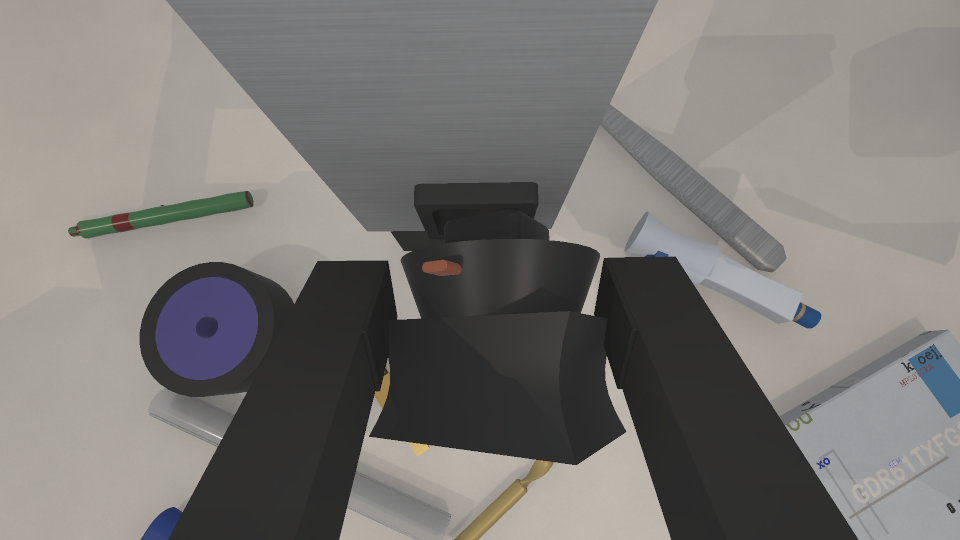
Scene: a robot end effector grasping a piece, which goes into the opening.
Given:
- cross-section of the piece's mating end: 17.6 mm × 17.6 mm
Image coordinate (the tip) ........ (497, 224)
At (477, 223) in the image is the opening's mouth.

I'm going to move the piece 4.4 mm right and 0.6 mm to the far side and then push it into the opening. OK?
No. That move goes the wrong way. Swing the piece's tail end 2° to the near side, pivoting on its tip. Twist it 31° clockwise, as seen from its tail end. Move the piece 4.4 mm left and 0.6 mm to the far side. Then push it straight in.
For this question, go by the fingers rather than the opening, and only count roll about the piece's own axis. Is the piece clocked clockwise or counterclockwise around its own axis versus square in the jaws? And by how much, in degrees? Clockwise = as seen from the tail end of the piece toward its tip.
31° counterclockwise
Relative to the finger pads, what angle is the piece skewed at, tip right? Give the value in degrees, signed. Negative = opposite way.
0
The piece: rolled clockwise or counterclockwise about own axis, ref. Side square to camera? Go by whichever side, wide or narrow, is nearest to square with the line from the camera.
counterclockwise
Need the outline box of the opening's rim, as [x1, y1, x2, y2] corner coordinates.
[430, 208, 522, 236]
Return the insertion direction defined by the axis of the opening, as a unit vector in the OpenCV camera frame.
[-0.01, -0.98, 0.22]
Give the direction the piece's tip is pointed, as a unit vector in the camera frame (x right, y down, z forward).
[0.00, -0.98, 0.18]
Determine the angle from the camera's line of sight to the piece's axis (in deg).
74
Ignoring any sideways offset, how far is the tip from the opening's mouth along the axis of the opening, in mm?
0.6 mm
